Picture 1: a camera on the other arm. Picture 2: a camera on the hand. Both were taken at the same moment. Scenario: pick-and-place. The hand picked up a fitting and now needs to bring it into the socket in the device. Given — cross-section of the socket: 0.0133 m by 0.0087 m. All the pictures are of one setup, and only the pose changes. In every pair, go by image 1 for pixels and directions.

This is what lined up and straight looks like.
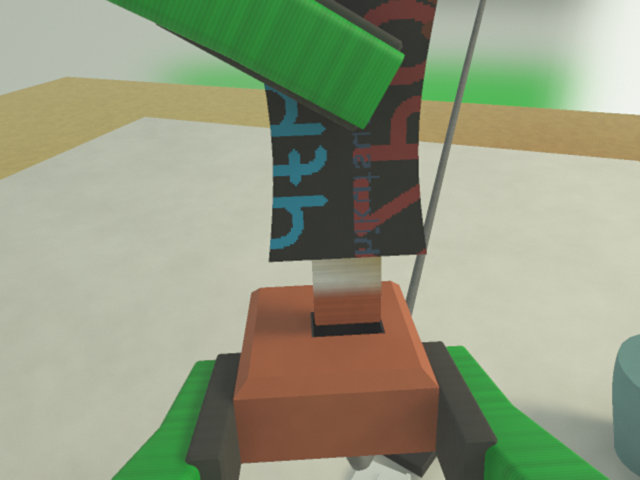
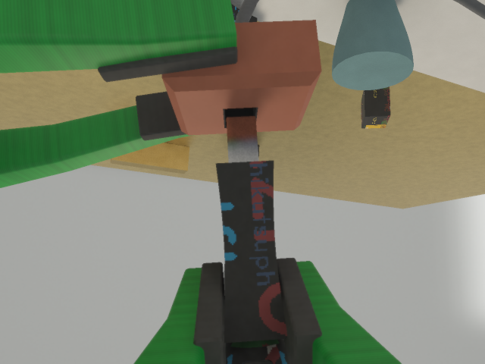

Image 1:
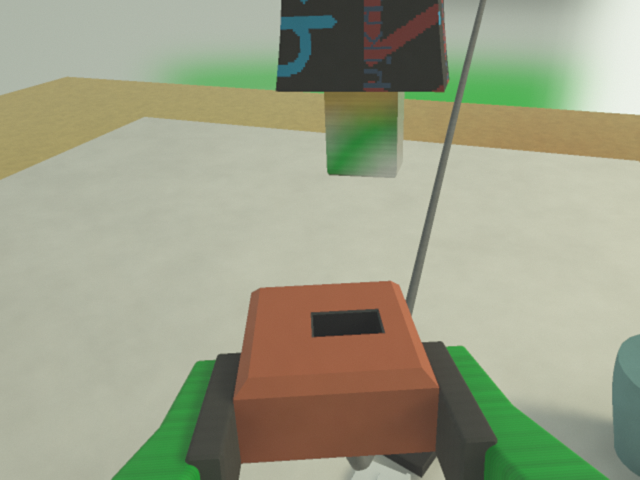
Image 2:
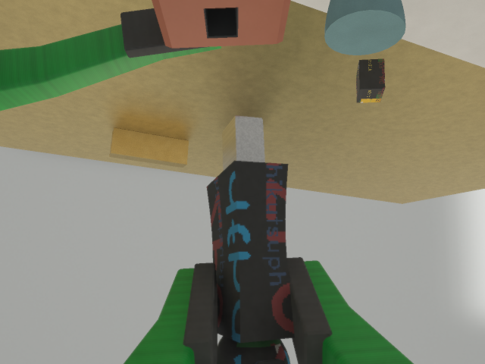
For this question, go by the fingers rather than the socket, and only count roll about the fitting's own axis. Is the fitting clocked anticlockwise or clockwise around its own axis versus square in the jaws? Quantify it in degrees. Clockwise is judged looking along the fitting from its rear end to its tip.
18 degrees clockwise

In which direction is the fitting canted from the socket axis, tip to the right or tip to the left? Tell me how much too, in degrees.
0 degrees

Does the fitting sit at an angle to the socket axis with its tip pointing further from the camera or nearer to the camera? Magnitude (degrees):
1 degree further

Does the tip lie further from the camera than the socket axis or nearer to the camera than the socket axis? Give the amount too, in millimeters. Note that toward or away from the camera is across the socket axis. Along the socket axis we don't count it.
5 mm further
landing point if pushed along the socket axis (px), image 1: (366, 310)
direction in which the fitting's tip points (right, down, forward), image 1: [0.04, 0.91, 0.41]

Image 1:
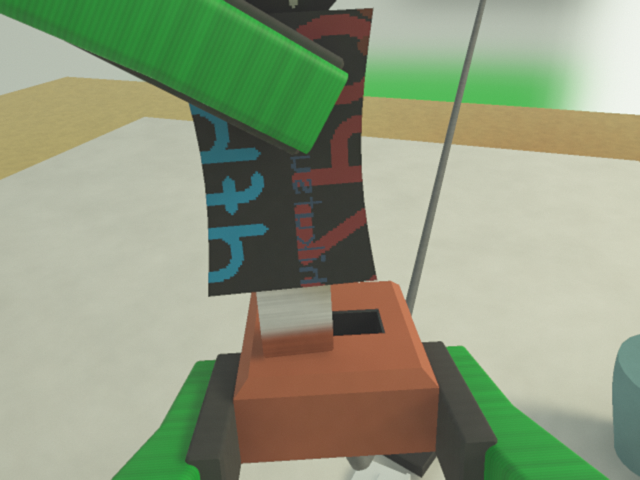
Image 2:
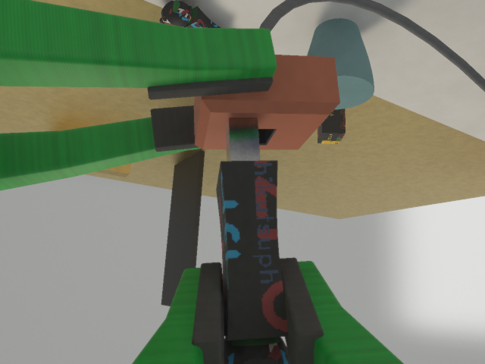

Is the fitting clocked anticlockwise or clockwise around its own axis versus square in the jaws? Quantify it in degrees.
5 degrees clockwise

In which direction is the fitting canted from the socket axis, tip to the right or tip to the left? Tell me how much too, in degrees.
1 degree right

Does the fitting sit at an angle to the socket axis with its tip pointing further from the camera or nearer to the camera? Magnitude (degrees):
1 degree further

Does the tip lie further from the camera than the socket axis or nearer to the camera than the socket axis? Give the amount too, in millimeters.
7 mm nearer
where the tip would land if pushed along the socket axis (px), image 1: (297, 343)
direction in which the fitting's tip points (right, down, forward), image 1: [0.05, 0.91, 0.40]

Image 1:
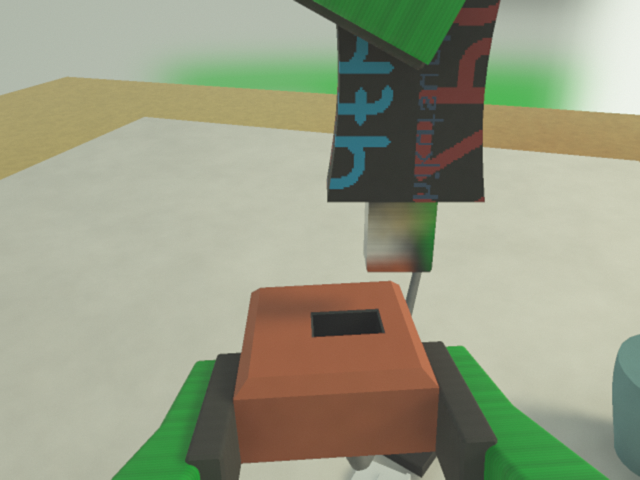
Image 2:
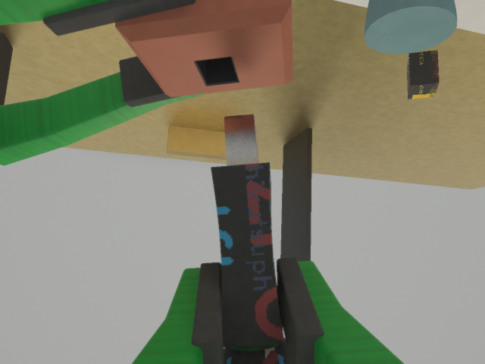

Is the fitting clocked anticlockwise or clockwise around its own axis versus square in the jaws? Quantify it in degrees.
6 degrees anticlockwise

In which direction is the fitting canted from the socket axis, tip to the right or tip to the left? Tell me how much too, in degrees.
2 degrees left

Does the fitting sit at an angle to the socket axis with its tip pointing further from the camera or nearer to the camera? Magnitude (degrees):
0 degrees

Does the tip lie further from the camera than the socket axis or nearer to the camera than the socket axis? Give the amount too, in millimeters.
5 mm further
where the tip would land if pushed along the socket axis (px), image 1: (395, 309)
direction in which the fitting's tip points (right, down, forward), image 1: [0.00, 0.92, 0.39]
